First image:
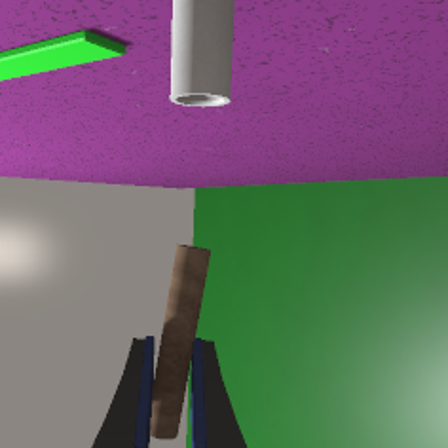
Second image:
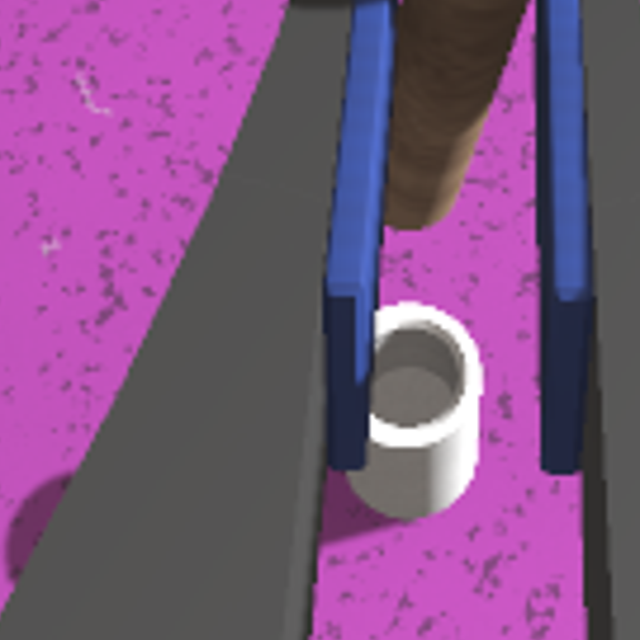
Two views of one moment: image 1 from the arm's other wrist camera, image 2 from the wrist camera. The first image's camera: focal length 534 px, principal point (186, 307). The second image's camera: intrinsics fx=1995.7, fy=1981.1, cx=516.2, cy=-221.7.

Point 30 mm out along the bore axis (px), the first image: (195, 230)
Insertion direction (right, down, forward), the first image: [0.03, -0.99, -0.17]
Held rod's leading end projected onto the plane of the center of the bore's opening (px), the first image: (199, 104)
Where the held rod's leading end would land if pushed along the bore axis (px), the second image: (410, 329)
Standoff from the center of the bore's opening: 34.3 mm
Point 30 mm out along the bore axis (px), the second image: (403, 252)
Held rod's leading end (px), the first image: (194, 247)
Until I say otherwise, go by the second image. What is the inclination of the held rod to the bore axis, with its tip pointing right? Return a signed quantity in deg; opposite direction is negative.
-8.1
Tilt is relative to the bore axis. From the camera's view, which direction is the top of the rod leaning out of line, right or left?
Right
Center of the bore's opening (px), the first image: (200, 100)
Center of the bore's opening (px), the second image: (407, 374)
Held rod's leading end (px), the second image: (406, 181)
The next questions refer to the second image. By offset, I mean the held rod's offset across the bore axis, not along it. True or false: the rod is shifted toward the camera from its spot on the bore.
False
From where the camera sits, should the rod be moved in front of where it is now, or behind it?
in front
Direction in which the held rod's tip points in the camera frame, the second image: [-0.17, 0.58, 0.80]
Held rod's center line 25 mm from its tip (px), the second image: (451, 39)
